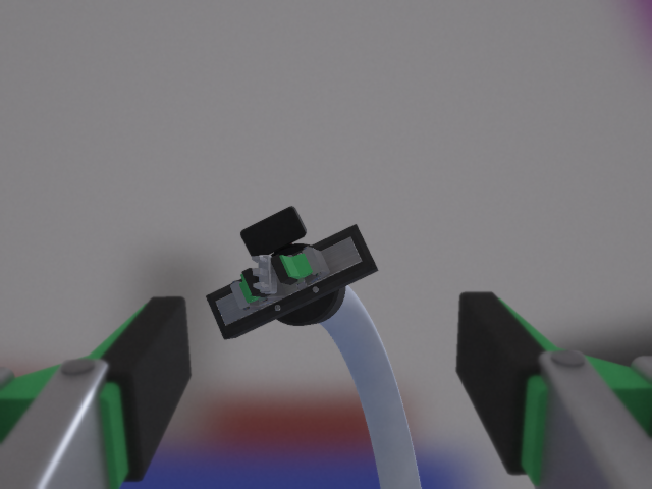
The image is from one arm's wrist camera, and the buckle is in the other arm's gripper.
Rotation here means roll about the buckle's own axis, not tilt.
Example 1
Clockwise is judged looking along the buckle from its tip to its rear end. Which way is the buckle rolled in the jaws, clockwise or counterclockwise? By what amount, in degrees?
clockwise, 20.9°
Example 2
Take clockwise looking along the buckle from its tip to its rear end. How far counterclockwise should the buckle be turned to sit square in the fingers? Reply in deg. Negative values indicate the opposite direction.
20.9
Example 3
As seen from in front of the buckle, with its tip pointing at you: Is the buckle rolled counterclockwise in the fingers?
no
